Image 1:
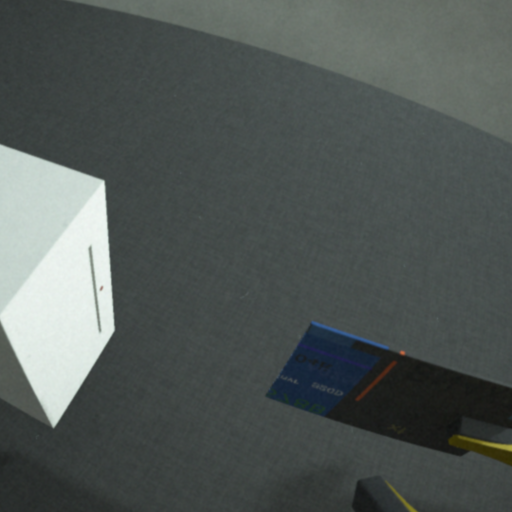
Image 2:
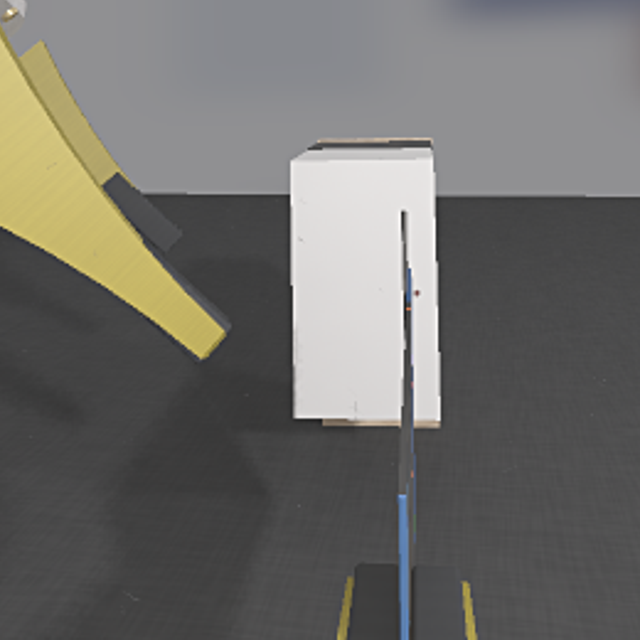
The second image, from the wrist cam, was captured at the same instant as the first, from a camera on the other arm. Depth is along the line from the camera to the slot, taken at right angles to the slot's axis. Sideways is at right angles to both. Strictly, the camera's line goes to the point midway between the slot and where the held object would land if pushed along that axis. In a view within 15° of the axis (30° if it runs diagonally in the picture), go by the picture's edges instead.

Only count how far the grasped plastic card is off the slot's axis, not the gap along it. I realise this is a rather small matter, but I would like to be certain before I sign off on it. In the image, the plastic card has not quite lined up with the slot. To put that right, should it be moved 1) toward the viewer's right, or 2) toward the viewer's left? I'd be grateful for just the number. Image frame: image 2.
2
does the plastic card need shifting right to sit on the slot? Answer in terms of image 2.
no
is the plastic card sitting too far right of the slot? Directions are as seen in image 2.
yes
